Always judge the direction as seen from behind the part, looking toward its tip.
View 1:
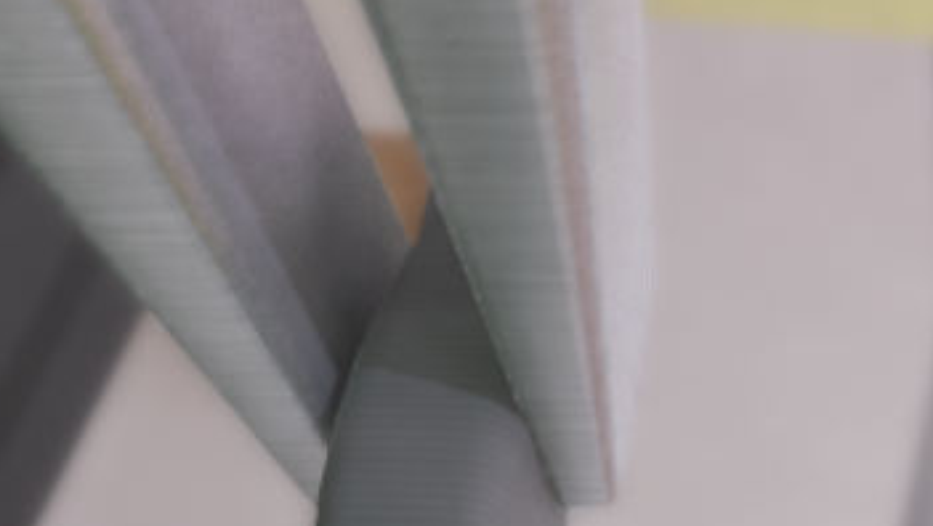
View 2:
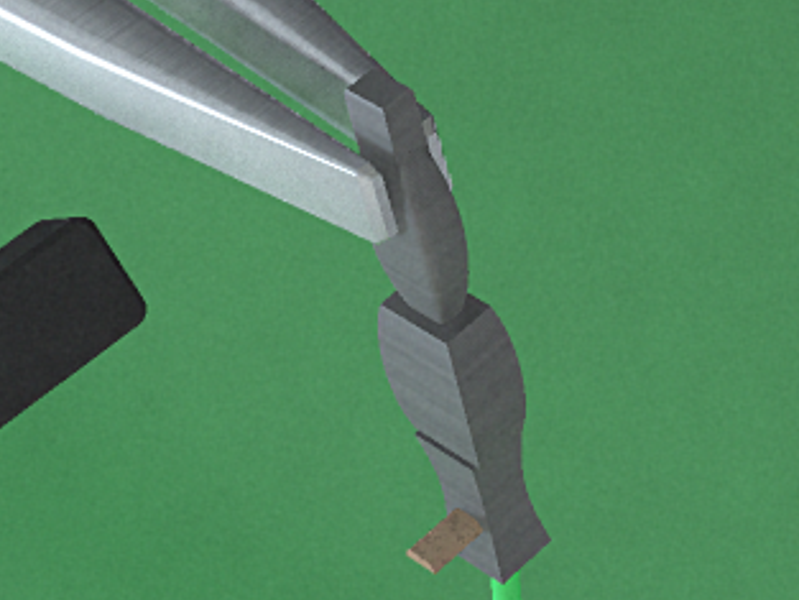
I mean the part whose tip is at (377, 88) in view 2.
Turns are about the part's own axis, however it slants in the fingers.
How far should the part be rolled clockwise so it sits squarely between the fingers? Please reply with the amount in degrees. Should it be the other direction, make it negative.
-4.2

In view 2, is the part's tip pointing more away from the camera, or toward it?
toward

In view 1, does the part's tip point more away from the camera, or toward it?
away

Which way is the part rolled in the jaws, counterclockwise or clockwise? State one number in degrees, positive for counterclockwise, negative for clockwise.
-4.2
